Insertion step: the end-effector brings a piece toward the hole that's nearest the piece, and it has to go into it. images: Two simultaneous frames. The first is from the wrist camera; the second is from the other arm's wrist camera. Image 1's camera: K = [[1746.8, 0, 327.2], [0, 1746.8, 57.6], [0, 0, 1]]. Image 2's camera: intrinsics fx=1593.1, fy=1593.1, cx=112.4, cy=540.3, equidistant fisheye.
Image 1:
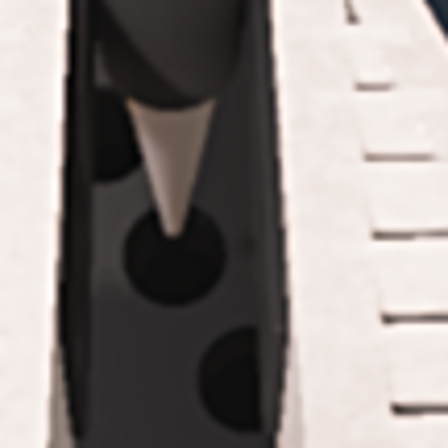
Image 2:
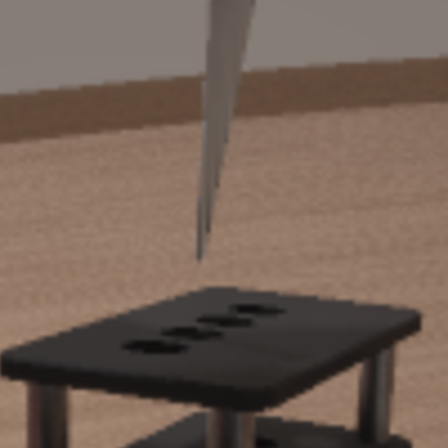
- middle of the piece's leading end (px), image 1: [173, 227]
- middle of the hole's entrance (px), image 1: [174, 254]
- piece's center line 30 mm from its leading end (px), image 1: [171, 79]
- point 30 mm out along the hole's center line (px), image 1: [156, 163]
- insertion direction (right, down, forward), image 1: [-0.05, 0.29, 0.96]
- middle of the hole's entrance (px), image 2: [192, 333]
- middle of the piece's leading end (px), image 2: [199, 260]
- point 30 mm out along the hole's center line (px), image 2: [203, 91]
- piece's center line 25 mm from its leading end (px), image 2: [224, 58]
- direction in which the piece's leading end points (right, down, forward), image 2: [-0.12, 0.95, 0.29]
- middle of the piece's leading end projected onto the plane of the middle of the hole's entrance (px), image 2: [195, 333]
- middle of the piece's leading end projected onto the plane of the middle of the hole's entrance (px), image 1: [177, 250]

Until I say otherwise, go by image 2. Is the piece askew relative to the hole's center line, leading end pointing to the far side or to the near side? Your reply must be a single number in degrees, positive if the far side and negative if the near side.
-1

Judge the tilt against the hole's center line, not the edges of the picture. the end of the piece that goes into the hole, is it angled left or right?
left

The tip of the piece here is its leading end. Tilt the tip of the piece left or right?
Right

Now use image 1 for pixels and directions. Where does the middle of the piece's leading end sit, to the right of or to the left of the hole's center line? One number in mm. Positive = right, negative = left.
0.2
